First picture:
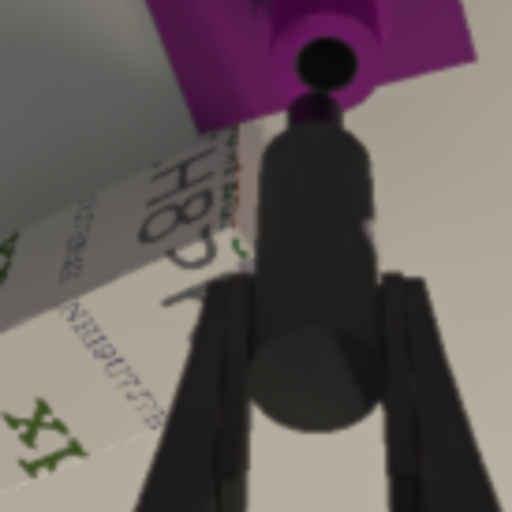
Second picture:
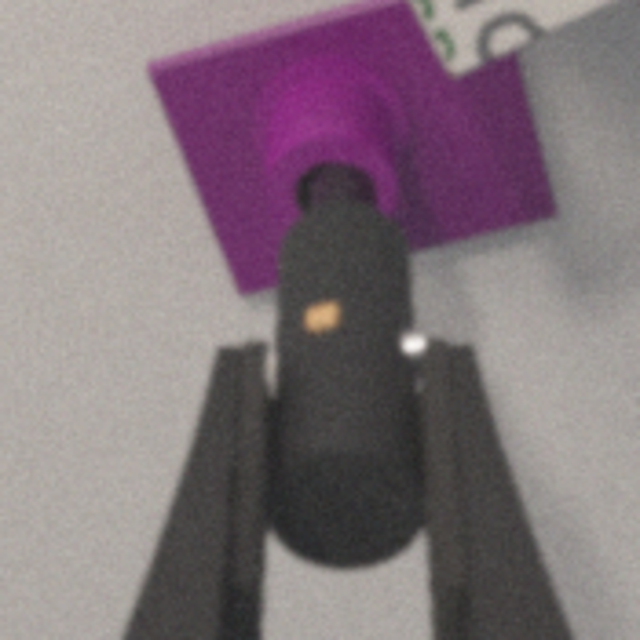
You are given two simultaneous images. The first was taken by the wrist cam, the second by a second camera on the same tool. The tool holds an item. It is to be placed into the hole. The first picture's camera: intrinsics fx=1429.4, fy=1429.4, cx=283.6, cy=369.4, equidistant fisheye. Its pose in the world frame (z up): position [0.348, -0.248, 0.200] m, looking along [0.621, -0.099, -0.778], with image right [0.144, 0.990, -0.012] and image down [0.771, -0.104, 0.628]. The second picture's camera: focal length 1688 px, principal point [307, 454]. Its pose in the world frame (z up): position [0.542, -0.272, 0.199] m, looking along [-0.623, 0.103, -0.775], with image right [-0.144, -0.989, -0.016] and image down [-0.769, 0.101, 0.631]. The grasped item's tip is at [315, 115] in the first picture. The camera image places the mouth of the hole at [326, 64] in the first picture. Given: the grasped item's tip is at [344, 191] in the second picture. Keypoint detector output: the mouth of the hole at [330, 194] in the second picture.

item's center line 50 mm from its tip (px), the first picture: [316, 337]
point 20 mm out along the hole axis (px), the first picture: [328, 134]
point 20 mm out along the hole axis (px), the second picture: [330, 284]
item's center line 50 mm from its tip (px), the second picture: [346, 460]
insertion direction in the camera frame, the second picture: [0.02, -0.63, 0.78]
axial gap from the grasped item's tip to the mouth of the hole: 0.007 m
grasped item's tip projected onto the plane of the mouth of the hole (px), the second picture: [344, 162]
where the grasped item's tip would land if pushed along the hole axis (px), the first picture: [314, 92]
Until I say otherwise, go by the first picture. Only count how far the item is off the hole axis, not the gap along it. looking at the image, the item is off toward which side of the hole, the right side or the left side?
the left side
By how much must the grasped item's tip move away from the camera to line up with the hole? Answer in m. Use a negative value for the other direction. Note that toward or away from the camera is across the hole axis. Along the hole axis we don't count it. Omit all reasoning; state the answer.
-0.004
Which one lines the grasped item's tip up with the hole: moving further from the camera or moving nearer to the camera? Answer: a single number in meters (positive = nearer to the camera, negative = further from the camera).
+0.004
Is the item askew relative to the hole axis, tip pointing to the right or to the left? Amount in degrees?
0 degrees
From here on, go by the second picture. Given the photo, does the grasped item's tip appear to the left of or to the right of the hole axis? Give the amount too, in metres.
right, 0.002 m
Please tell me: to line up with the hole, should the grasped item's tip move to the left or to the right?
left
